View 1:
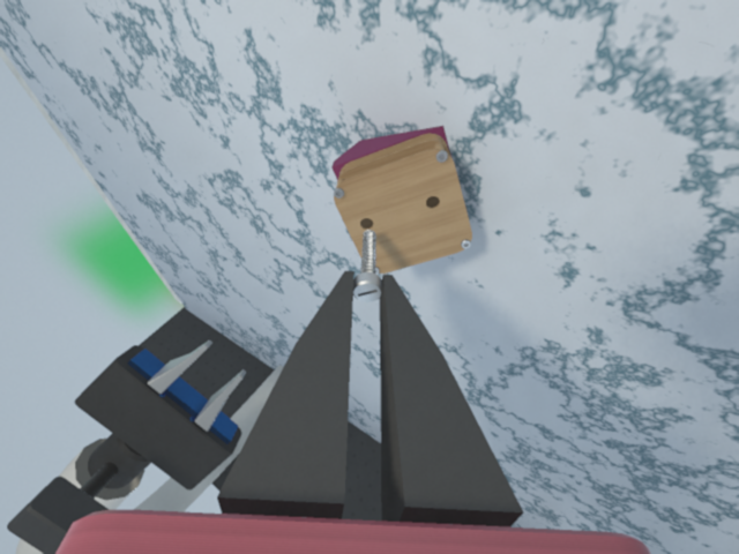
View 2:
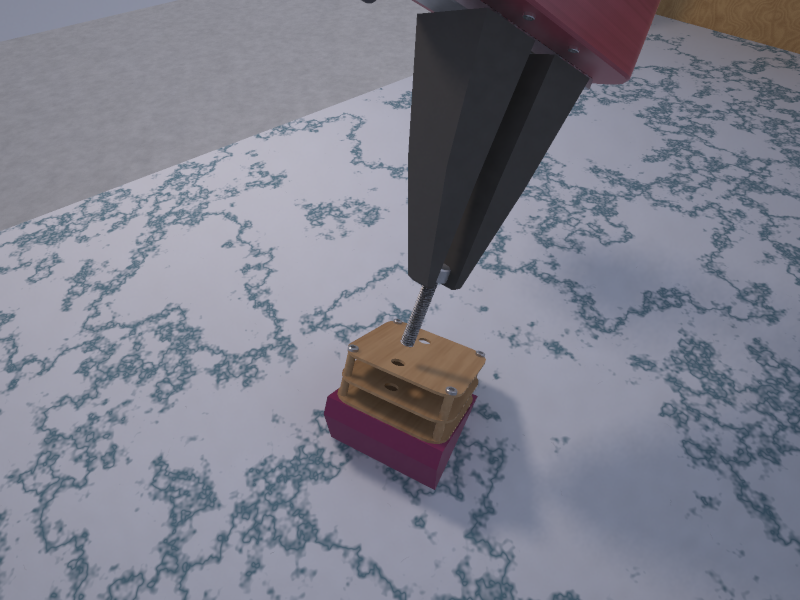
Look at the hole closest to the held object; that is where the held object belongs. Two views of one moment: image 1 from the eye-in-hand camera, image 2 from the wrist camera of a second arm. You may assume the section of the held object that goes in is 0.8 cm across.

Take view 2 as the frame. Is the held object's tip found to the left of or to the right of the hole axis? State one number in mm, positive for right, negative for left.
2.0
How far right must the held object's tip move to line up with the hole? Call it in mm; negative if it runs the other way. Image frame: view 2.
-2.0
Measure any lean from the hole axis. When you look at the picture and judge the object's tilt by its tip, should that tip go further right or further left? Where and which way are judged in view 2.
The tip should go further right.
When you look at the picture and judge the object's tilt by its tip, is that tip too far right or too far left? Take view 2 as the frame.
The tip is too far left.
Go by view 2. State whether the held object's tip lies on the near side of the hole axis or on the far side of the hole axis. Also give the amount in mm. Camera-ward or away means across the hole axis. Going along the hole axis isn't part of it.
far side, 1.2 mm
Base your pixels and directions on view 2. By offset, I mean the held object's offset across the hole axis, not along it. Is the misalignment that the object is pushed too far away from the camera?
Yes
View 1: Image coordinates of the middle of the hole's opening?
[366, 223]
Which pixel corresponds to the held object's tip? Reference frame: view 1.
[369, 234]
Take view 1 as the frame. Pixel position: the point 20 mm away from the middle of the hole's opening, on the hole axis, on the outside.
[365, 240]
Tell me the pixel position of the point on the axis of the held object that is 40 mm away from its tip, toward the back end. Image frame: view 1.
[367, 280]
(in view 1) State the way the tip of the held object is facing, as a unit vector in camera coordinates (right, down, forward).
[0.02, -0.68, 0.74]
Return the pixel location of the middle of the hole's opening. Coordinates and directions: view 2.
[398, 362]
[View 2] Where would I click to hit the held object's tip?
[406, 343]
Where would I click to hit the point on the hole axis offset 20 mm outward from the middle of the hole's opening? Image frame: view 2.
[406, 330]
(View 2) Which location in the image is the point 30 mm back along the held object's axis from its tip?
[425, 296]
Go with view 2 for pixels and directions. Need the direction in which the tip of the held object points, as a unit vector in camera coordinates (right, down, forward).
[-0.32, 0.88, 0.36]
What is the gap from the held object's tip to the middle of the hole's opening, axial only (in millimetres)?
11.9 mm
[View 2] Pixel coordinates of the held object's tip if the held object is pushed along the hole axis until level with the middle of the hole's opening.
[401, 362]
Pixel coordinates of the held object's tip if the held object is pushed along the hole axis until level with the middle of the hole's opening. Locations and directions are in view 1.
[370, 225]
